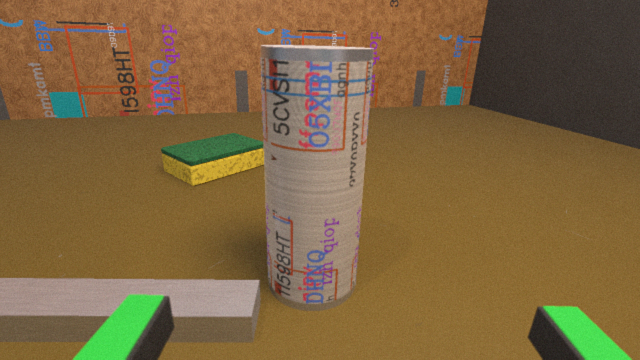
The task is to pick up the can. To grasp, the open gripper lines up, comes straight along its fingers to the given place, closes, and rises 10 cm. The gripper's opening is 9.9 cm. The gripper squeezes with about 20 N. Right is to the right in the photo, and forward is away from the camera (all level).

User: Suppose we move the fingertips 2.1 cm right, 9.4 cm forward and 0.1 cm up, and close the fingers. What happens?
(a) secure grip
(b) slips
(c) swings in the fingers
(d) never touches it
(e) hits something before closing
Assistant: e

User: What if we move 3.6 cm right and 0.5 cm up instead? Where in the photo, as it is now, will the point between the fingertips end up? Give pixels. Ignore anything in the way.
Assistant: (486, 303)

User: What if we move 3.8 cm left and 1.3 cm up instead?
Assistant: (210, 273)

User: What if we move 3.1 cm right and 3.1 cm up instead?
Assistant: (489, 218)

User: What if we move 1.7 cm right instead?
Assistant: (414, 317)

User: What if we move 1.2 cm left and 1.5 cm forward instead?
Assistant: (308, 281)

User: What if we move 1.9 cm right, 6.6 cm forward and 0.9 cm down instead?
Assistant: (379, 226)

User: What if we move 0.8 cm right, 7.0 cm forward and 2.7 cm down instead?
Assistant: (352, 254)
